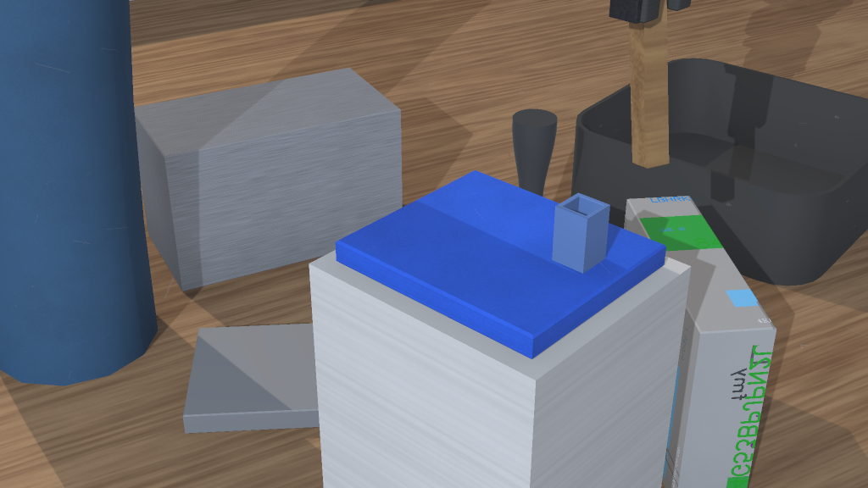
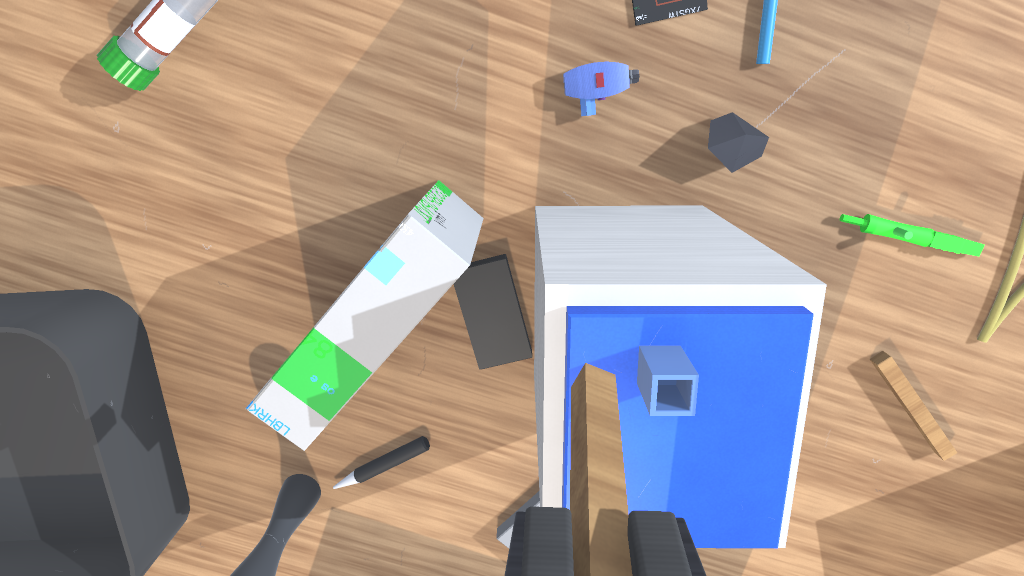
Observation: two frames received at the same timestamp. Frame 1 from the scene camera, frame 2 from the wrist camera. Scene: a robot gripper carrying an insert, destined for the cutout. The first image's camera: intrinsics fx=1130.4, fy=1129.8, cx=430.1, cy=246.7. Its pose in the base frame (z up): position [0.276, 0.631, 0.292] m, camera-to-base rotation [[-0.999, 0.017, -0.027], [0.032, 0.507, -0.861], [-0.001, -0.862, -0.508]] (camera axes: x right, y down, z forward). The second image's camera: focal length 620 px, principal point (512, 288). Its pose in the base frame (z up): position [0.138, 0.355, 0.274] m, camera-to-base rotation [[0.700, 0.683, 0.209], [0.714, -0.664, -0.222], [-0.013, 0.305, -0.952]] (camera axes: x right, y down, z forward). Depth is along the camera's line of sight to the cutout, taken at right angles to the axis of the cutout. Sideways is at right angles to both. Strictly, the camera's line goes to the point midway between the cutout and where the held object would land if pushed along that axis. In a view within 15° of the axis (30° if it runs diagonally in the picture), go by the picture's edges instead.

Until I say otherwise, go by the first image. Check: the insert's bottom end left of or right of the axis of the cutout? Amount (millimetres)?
right, 19.2 mm

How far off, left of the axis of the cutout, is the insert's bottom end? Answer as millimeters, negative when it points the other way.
-19.2

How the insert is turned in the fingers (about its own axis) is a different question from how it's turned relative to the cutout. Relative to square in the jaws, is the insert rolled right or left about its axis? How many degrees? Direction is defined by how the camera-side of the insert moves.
left, 23°

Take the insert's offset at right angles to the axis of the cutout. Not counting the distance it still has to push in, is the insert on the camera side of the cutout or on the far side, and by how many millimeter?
On the far side, 14.3 mm.

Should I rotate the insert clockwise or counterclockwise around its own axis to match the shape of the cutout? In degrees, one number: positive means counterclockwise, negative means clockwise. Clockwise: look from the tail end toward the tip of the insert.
23

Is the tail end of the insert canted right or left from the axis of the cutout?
left

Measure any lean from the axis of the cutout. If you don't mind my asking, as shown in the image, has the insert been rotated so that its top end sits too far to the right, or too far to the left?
Its top end sits 7° too far to the left.

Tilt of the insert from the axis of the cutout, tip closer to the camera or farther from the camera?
closer

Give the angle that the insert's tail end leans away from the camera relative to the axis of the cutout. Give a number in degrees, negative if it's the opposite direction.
9

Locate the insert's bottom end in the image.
(650, 163)

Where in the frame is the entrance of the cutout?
(582, 205)

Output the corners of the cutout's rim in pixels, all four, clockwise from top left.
(562, 206), (579, 196), (603, 205), (586, 215)

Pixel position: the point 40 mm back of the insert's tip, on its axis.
(648, 33)

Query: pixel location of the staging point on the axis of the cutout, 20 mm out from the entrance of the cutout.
(587, 145)

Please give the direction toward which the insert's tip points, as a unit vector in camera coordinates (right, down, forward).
[0.09, 0.94, 0.34]

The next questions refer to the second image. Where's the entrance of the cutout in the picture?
(674, 395)

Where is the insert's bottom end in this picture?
(593, 379)

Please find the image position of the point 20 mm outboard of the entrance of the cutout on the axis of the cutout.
(694, 436)

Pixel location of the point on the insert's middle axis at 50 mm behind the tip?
(600, 555)

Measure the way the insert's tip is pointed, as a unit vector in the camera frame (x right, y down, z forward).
[0.09, -0.47, 0.88]

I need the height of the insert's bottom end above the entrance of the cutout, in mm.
8.8 mm

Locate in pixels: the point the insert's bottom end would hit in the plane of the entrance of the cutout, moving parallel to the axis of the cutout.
(589, 364)

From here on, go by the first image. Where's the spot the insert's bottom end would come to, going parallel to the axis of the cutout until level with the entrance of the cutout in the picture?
(647, 189)

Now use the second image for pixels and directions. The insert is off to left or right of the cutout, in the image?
Left

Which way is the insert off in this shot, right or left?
It's off to the left.

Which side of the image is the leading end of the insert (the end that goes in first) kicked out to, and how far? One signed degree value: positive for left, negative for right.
-8°

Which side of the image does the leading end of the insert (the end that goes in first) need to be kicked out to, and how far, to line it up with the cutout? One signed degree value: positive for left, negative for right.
8°
